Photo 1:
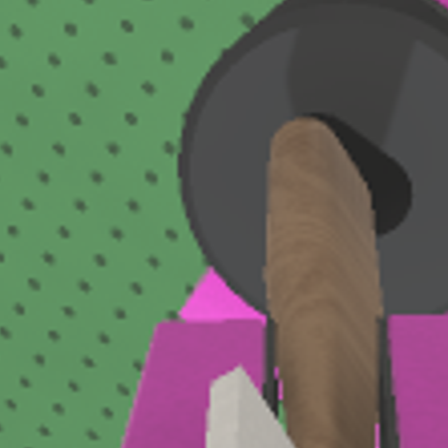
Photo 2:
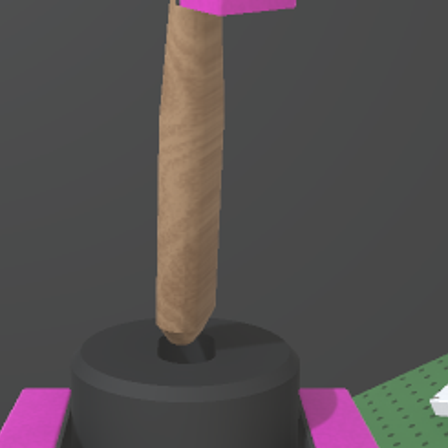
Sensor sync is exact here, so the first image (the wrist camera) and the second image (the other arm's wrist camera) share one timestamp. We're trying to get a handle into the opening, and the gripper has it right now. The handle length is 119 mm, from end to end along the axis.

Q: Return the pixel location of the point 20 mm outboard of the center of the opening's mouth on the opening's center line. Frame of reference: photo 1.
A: [314, 223]

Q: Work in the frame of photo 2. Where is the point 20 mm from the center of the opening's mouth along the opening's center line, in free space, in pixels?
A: [186, 234]

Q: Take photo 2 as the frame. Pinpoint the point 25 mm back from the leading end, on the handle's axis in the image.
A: [189, 201]

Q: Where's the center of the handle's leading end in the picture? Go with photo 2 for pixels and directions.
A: [185, 332]

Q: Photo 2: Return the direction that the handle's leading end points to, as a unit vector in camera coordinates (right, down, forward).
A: [-0.03, 0.91, 0.41]

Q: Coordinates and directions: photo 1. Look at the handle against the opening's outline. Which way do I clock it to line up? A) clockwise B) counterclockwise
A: B

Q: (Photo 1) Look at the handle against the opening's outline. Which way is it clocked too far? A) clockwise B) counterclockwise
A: A

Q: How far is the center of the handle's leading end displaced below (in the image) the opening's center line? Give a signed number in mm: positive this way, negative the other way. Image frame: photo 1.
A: -1.6

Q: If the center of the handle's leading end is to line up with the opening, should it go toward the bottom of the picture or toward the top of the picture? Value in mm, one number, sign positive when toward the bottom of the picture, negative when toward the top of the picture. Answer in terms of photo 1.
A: 1.6

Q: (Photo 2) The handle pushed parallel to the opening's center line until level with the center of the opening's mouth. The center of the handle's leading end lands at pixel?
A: [185, 341]

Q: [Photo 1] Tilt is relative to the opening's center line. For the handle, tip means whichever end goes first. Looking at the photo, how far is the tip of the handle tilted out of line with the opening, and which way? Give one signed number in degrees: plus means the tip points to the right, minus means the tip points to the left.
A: -10°

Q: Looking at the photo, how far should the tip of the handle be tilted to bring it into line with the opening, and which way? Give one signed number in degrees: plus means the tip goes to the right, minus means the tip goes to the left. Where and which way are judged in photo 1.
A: 10°

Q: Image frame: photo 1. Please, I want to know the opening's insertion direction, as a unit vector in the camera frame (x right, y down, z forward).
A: [0.19, -0.17, 0.97]

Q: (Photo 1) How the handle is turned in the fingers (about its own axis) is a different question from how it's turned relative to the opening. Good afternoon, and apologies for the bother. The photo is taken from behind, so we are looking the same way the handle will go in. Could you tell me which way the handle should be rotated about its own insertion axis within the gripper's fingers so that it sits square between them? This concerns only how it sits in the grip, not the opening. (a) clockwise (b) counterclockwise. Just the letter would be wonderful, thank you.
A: a

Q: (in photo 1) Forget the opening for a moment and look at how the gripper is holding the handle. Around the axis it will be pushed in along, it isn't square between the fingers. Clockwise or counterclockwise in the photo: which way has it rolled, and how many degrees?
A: counterclockwise, 29 degrees

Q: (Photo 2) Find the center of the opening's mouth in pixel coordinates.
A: [186, 346]

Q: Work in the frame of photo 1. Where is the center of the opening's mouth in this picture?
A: [343, 175]

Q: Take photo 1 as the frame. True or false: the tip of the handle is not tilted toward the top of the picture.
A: False

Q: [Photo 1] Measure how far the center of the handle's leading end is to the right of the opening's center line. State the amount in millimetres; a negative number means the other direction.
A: -2.4

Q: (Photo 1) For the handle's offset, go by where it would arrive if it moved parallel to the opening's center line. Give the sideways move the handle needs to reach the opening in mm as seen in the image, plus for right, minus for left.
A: +2.4 mm

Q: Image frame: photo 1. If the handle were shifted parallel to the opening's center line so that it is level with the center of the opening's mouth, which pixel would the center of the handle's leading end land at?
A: [322, 160]

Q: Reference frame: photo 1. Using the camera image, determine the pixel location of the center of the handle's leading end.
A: [320, 164]

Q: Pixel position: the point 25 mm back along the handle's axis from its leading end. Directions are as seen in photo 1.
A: [323, 248]

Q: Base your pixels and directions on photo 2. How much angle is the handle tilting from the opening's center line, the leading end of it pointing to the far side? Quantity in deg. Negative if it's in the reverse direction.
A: 12
